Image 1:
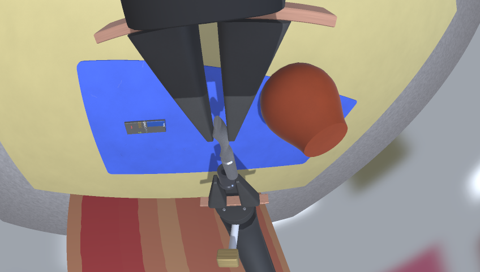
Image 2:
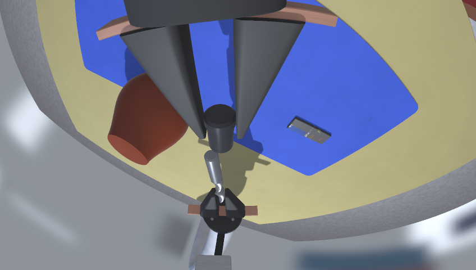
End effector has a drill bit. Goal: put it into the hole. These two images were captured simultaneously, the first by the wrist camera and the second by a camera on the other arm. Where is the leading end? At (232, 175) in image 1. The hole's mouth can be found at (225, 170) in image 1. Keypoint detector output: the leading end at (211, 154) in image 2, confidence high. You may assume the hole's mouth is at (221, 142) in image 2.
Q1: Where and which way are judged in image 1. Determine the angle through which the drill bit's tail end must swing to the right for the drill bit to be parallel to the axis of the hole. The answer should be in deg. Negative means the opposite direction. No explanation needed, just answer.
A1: 4
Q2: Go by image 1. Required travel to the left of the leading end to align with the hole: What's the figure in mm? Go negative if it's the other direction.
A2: 6.8
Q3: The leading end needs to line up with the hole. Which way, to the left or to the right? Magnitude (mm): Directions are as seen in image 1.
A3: 6.8 mm left
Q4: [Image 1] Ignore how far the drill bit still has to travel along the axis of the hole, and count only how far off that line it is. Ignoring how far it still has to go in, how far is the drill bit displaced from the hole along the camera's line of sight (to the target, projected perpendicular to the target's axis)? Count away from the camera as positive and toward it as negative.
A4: -10.2 mm
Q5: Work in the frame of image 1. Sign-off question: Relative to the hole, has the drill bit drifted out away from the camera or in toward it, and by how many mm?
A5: In toward the camera, 10.2 mm
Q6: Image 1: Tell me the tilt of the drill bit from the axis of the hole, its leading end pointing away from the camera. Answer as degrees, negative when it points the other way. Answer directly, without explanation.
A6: 4
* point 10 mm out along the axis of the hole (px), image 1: (225, 166)
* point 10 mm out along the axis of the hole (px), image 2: (221, 149)
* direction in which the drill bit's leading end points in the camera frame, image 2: [0.00, -0.66, -0.75]
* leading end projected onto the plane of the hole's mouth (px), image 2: (210, 151)
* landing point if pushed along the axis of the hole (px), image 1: (232, 177)
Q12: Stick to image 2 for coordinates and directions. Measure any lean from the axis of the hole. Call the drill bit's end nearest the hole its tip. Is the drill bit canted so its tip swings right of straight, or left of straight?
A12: Left
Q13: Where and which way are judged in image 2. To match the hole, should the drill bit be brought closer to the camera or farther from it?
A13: Farther
